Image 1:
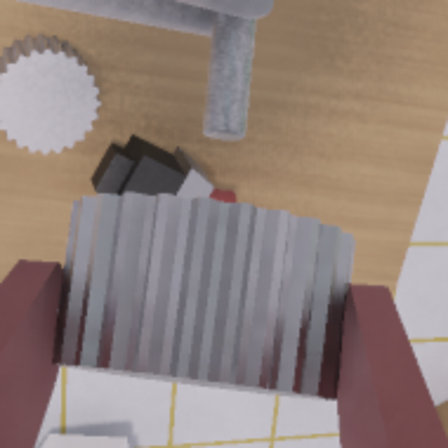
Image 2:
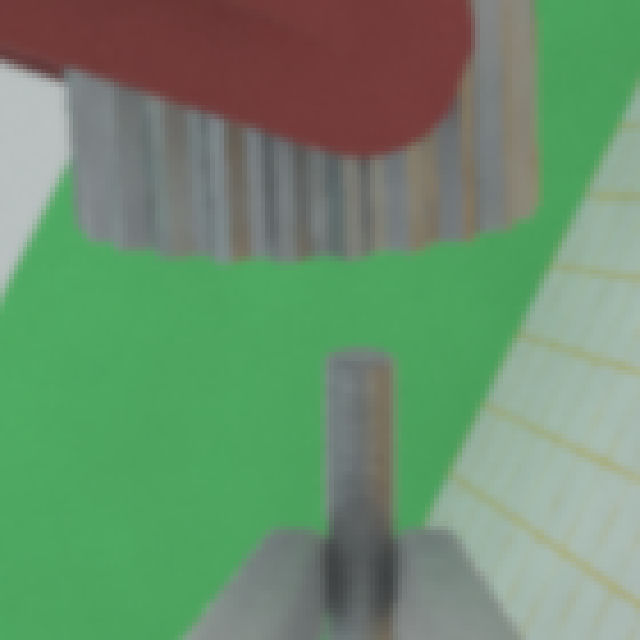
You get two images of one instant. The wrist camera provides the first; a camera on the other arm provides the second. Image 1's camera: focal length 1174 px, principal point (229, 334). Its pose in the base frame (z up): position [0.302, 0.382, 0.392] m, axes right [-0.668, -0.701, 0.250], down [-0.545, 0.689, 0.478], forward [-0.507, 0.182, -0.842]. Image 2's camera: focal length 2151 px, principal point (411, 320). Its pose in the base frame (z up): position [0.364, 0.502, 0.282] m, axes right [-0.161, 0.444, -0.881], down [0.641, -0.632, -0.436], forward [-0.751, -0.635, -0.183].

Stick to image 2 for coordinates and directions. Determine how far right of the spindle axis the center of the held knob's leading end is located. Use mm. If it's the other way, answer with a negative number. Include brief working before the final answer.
Leading end at (308, 209), spindle at (359, 354)
Gap along the axis ≈ 11.7 mm
Pushed straight on, it lands at (309, 359)
Its miss has a component of 49.9 px left
Scale that way ≈ 12.92 px/mm
Offset = 49.9 / 12.92 = 3.9 mm
Final answer: -3.9
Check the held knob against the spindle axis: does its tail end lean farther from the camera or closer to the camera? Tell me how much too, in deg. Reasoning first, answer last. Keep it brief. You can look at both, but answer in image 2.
If it were straight, the held knob would be seen about 81° from end-on
It's seen about 78° from end-on
Its tail end leans 81 - 78 = 3° closer to the camera, so its leading end points farther from the camera
Final answer: 3° closer
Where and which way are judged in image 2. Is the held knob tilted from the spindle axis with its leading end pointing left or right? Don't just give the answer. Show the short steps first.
Leading end at (308, 209)
10 mm back along its center line: (302, 78)
If it were straight, that would be at (306, 78)
The difference has a component of 4.6 px left
At about 13.37 px/mm, that's 4.6 / 13.37 = 0.3 mm
Its tail end leans asin(0.3 / 10) = 2° that way, so its leading end points right
Final answer: Right
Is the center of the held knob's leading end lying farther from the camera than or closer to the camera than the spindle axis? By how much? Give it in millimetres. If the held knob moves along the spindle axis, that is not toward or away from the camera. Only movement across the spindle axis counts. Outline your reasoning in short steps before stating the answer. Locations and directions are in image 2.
Image 2: leading end at (308, 209), spindle at (359, 354)
Image 1: leading end at (214, 224), spindle at (223, 136)
Let g be the gap along the axis, d the offset away from image 2's camera, and s the offset to the right in image 2
s ≈ -3.9 mm
In image 2 it looks 11.0 mm out along the axis: 0.97 g + 0.22 d = 11.0
In image 1 it looks -0.1 mm across the axis (right is positive): 0.93 d - 0.37 s = -0.1
Solving: g = 11.7 mm, d = -1.7 mm
Final answer: 1.7 mm closer
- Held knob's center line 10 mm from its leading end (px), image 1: (204, 304)
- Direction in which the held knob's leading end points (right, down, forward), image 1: [0.13, -0.99, 0.07]
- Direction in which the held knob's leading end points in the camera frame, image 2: [0.03, 0.97, 0.26]
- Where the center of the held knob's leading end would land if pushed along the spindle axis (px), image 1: (223, 130)
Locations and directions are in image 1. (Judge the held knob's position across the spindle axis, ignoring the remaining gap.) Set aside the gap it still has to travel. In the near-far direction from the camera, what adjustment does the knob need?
Move it farther from the camera.
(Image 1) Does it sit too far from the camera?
No.
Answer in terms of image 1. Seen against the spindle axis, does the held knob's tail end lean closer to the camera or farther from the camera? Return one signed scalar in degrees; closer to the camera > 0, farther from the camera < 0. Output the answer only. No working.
3
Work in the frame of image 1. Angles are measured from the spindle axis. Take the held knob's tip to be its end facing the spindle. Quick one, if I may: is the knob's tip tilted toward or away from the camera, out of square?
Away
